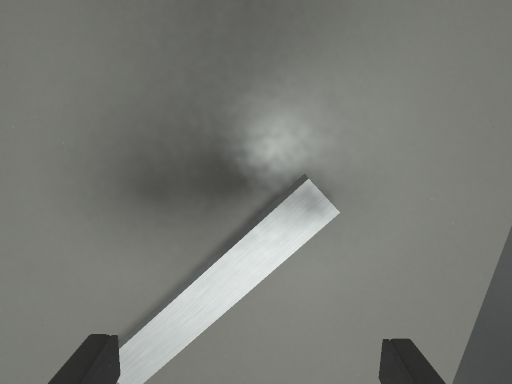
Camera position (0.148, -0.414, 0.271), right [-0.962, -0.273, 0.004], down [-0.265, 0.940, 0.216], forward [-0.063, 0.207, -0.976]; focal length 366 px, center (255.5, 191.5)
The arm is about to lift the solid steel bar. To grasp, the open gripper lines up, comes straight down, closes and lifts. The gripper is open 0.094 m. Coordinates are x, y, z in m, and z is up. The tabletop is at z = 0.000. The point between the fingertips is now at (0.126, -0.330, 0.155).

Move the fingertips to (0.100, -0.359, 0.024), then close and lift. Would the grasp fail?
Yes.

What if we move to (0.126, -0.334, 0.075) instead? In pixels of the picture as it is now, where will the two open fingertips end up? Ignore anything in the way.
(171, 256) and (335, 259)

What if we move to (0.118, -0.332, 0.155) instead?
(140, 355) and (400, 359)
